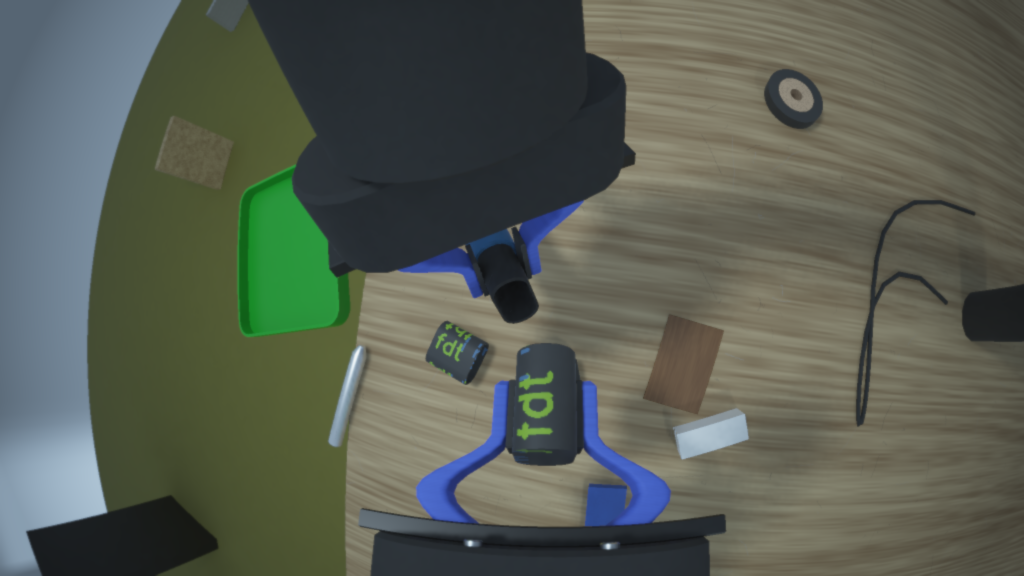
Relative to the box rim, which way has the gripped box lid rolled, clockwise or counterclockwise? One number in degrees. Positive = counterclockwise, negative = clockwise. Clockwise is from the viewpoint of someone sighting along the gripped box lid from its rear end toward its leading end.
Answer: -12

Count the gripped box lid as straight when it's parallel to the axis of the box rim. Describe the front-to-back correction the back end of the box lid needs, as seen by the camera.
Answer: Leaning toward the camera

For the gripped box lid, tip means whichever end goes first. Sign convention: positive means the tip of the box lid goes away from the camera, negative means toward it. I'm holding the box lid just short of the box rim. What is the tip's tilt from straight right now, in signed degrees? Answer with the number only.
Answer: -2

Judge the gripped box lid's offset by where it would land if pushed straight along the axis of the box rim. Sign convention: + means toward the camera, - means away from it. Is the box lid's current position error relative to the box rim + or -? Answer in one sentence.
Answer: The error is +.

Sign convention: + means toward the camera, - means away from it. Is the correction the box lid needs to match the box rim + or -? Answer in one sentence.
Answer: The correction is -.

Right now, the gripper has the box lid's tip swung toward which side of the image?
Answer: Right

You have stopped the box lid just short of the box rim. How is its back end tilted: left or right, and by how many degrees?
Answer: Left, 23°

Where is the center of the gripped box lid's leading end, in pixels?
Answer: [546, 363]

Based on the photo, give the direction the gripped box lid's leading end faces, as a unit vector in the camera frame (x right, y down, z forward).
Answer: [0.05, -0.82, 0.56]

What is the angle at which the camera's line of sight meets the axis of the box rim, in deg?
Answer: 53°

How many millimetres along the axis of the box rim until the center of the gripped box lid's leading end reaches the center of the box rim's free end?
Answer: 33.0 mm

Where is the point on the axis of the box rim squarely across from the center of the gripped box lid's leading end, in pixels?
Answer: [547, 371]

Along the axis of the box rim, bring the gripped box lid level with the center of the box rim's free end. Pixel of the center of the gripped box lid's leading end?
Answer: [514, 293]
